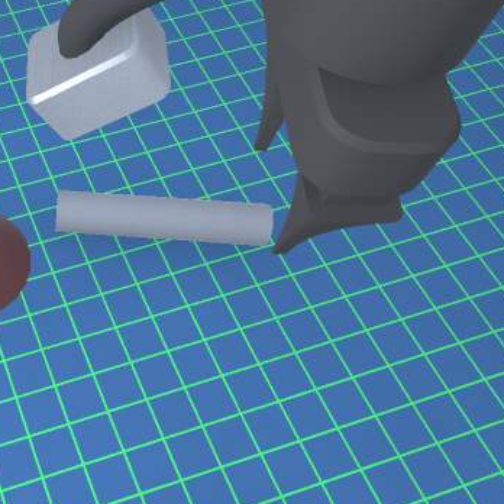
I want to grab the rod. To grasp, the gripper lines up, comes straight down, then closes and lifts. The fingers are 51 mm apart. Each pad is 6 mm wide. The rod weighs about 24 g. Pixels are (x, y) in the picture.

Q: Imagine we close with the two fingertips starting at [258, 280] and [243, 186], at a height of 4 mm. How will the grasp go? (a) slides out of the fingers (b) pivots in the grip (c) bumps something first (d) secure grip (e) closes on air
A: d
